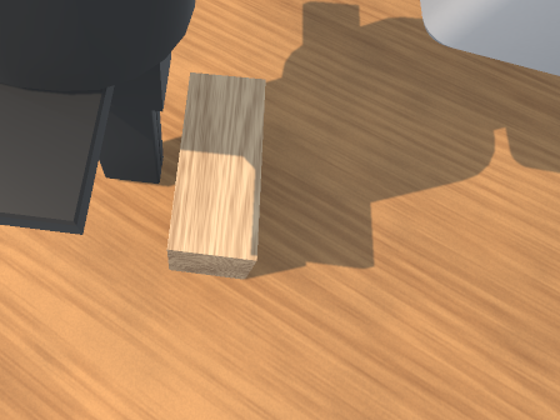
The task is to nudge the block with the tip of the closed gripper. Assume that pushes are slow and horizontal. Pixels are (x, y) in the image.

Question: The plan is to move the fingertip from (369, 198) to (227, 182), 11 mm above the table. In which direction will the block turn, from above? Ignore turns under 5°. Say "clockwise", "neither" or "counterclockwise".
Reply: neither
